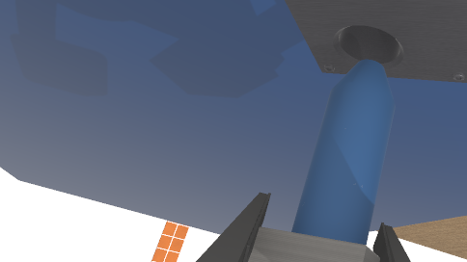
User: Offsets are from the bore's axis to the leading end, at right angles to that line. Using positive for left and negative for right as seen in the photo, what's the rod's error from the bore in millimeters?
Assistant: -2.8 mm
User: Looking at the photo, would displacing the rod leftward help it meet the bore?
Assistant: Yes
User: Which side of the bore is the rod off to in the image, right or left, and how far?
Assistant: Right, 2.8 mm
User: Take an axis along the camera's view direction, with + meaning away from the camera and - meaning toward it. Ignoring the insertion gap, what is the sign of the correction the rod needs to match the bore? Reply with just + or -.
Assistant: +
